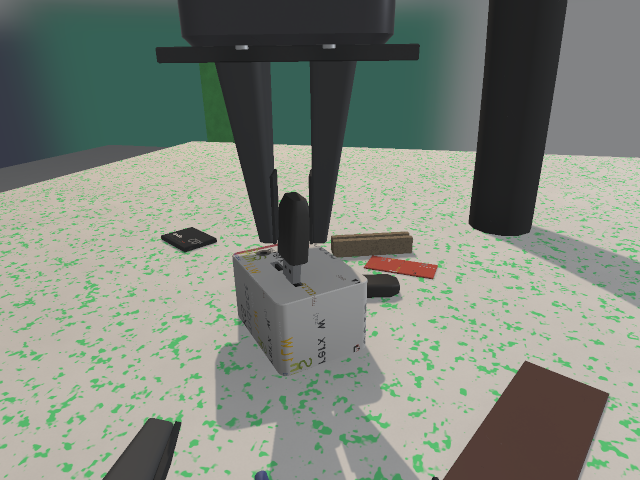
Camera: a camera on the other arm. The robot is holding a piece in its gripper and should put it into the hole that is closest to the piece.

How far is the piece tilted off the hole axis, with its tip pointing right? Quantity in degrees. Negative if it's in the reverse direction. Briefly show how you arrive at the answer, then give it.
Tip at [291, 278]
30 mm back along its center line: [293, 224]
If it were straight, that would be at [288, 222]
The difference has a component of 5.0 px right
At about 2.07 px/mm, that's 5.0 / 2.07 = 2.4 mm
Its tail end leans asin(2.4 / 30) = 5° that way, so its tip points left
=> -5

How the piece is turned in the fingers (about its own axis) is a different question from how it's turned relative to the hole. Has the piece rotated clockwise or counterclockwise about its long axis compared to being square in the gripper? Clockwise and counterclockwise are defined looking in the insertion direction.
Counterclockwise
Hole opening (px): [294, 281]
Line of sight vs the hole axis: 63 degrees
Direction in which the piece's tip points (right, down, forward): [-0.07, 0.91, 0.42]
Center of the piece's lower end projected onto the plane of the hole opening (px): [291, 280]
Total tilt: 6 degrees
